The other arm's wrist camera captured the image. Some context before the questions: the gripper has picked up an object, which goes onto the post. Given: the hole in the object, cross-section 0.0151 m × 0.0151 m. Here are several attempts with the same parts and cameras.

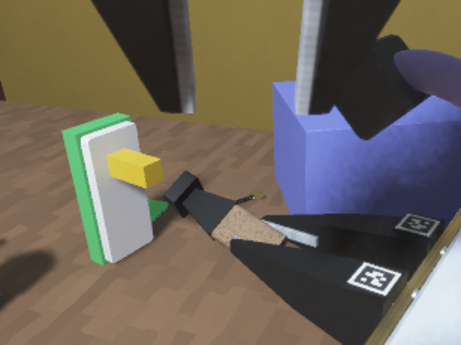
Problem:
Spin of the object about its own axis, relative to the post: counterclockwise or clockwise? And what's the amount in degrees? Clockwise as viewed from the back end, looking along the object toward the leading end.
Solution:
31° counterclockwise
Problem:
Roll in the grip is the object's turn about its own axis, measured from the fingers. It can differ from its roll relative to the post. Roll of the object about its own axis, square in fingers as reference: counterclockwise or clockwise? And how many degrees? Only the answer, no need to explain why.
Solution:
31° counterclockwise
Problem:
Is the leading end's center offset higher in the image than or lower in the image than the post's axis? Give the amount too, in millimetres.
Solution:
4.8 mm lower
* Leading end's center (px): (179, 190)
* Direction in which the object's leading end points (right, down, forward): [-0.79, -0.48, 0.39]

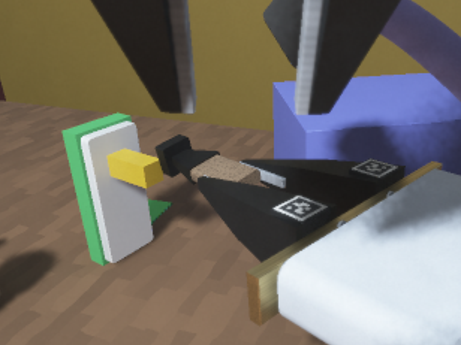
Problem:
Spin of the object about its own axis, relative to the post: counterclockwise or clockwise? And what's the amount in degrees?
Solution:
9° counterclockwise
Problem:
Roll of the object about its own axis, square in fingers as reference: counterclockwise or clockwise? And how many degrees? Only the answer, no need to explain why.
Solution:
9° counterclockwise
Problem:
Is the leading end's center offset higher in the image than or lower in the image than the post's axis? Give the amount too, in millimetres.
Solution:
14.5 mm higher
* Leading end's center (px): (171, 153)
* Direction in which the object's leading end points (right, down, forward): [-0.70, -0.28, 0.65]

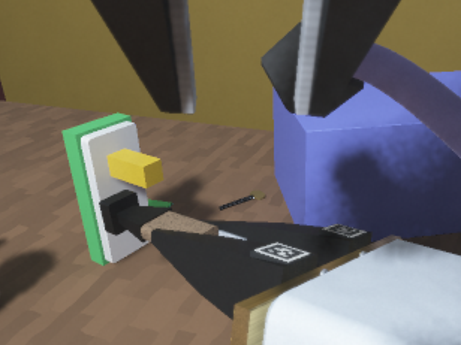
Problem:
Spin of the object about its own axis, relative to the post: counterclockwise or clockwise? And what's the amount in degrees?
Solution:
0°
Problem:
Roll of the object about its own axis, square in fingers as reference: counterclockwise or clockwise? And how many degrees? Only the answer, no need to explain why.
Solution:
17° counterclockwise
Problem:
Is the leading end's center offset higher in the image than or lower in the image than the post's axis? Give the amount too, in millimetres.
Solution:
27.1 mm lower
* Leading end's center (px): (116, 210)
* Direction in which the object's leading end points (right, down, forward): [-0.81, -0.20, 0.55]

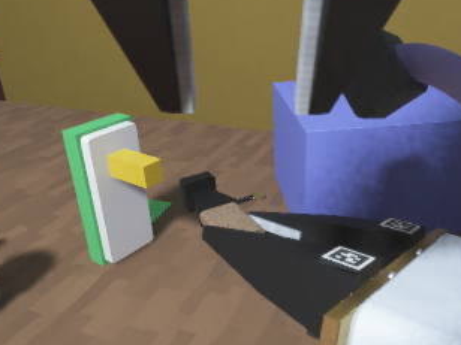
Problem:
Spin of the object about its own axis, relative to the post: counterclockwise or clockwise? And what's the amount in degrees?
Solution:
2° counterclockwise
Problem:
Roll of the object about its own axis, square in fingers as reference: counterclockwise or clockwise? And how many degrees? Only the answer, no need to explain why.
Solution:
18° counterclockwise
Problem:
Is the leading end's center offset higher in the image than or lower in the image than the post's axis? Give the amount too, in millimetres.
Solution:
1.0 mm lower
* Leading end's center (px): (196, 189)
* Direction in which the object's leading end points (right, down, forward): [-0.48, -0.39, 0.79]

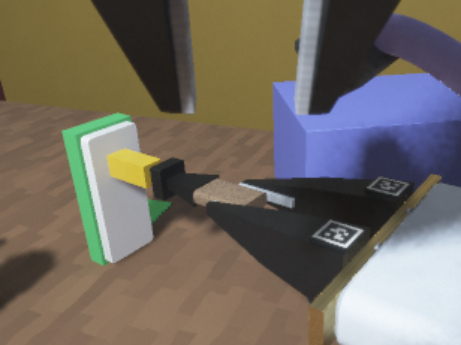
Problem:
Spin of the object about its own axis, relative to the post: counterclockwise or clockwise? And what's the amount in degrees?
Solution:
0°
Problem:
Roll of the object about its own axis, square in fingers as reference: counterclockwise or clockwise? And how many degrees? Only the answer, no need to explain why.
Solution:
0°
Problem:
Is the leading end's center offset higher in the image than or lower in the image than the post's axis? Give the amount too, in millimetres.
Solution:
0.0 mm
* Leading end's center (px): (163, 176)
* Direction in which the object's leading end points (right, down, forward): [-0.82, -0.24, 0.52]

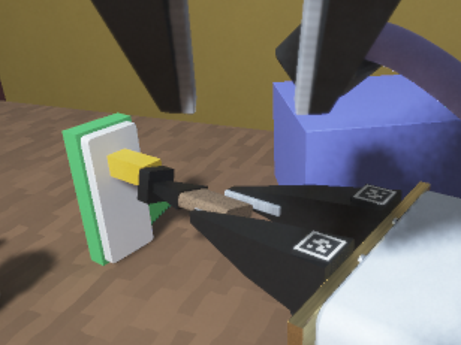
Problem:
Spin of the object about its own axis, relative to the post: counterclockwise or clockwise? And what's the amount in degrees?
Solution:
15° clockwise
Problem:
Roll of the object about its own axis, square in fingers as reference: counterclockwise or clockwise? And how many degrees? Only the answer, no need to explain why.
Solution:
15° clockwise
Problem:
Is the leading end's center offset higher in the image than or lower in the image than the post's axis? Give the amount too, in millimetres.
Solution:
5.5 mm lower
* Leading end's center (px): (150, 182)
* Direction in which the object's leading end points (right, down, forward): [-0.80, -0.25, 0.54]

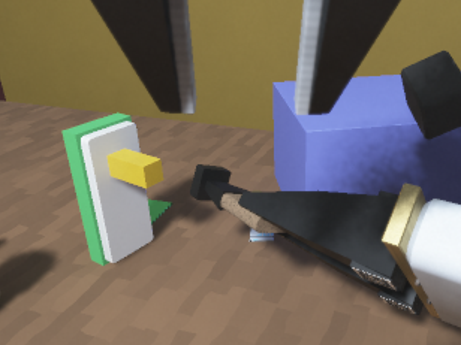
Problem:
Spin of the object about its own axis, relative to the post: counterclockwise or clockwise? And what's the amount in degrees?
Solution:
21° clockwise
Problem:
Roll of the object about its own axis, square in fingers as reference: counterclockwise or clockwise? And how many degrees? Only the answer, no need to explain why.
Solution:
28° counterclockwise
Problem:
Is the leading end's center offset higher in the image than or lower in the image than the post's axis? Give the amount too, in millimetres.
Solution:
5.4 mm higher
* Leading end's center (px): (206, 180)
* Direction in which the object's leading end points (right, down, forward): [-0.59, -0.34, 0.73]

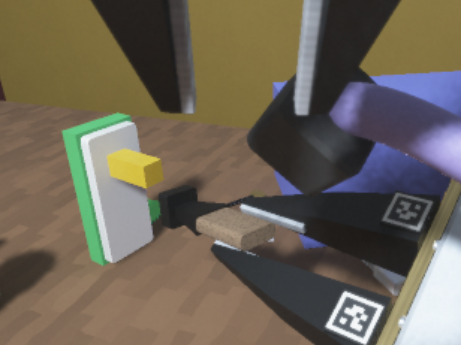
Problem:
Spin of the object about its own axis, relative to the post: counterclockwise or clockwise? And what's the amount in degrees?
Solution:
5° clockwise
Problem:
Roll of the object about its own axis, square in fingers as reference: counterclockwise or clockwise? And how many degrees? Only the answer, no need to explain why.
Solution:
32° clockwise
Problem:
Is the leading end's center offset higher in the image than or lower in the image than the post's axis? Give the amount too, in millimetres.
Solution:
13.1 mm lower
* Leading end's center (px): (174, 204)
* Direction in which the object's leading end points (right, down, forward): [-0.70, -0.20, 0.68]
